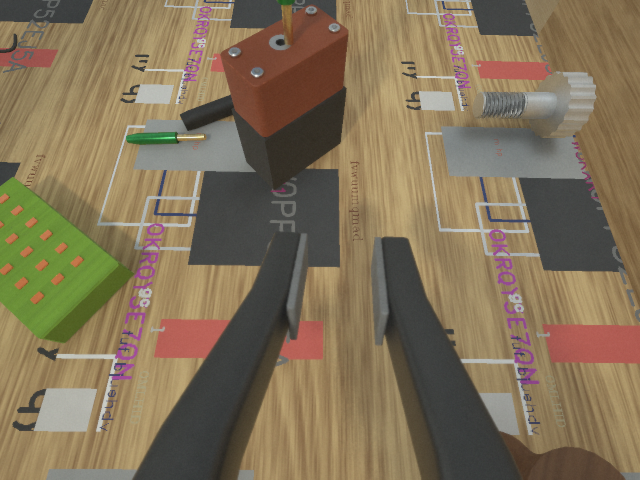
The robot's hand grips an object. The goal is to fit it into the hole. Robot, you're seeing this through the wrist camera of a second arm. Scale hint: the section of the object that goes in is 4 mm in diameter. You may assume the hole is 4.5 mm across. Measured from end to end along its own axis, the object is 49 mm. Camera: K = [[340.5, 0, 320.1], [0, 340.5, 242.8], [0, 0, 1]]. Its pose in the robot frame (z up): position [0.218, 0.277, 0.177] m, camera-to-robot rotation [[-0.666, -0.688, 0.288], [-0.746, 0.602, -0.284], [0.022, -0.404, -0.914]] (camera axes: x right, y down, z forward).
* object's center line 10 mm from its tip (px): (287, 20)
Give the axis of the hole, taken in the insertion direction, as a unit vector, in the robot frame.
[0.00, 0.00, -1.00]
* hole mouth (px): (280, 42)
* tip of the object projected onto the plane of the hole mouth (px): (289, 43)
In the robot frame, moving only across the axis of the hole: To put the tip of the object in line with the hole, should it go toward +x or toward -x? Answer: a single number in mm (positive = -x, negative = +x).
-3.0
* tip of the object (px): (289, 43)
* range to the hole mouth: 17.4 cm
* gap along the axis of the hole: 0.1 mm
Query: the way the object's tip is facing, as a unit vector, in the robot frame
[0.00, 0.00, -1.00]
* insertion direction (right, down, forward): [-0.02, 0.40, 0.91]
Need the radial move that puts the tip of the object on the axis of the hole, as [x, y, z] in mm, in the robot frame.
[3.0, 2.3, 0.0]
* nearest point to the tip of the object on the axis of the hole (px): (280, 42)
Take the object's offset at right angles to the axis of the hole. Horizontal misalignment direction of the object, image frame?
right
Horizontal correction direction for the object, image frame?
left
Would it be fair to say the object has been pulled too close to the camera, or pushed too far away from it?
pulled
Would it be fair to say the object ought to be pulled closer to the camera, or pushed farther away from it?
pushed
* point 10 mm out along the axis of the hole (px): (278, 19)
